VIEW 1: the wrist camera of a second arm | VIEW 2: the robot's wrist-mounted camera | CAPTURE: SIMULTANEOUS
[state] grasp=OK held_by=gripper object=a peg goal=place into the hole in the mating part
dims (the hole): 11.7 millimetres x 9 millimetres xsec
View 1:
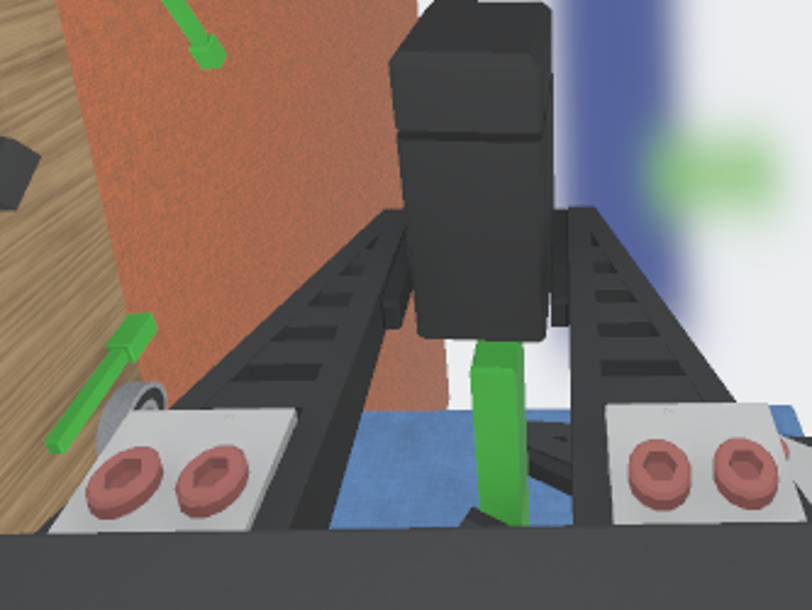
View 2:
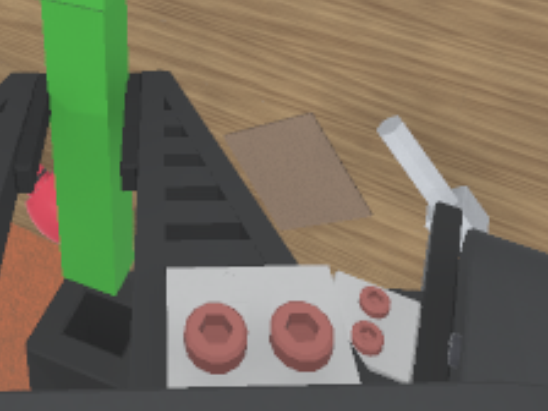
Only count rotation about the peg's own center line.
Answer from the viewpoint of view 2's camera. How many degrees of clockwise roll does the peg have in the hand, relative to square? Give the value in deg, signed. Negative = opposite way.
+23

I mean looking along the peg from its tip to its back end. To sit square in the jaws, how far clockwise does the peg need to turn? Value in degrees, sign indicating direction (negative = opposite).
+23

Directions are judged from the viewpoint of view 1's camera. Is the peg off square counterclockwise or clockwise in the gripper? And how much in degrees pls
23° counterclockwise

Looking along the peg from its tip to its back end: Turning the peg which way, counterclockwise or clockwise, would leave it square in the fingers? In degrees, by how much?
23° clockwise
